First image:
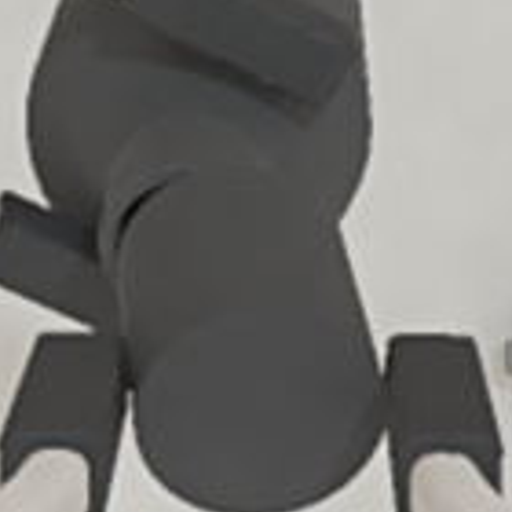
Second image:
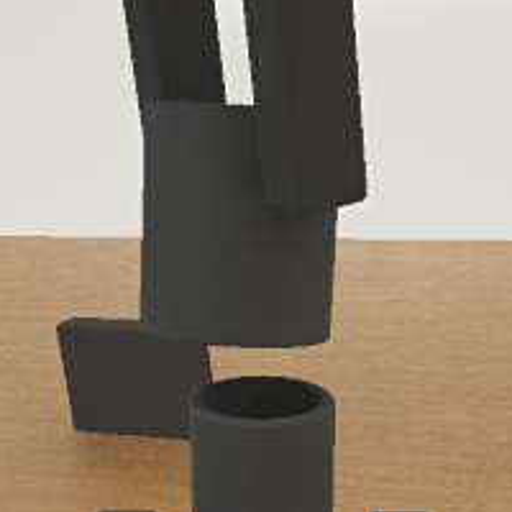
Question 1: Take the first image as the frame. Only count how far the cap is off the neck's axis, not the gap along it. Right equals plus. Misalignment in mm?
4.5 mm

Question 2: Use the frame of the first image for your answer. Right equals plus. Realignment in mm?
-4.5 mm

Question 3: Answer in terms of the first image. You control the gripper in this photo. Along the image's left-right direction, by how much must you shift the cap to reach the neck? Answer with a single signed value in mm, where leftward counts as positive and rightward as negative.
+4.5 mm

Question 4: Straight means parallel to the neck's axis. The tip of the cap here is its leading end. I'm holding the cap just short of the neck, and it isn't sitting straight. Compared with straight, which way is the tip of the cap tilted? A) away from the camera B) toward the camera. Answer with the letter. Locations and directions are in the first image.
B

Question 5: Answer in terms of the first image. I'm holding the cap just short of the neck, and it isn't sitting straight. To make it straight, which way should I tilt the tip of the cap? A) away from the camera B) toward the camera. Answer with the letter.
A

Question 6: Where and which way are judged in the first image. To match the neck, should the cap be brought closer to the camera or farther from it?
Farther

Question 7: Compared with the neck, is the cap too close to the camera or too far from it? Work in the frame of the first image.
Too close

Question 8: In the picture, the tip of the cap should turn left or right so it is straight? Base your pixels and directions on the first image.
right
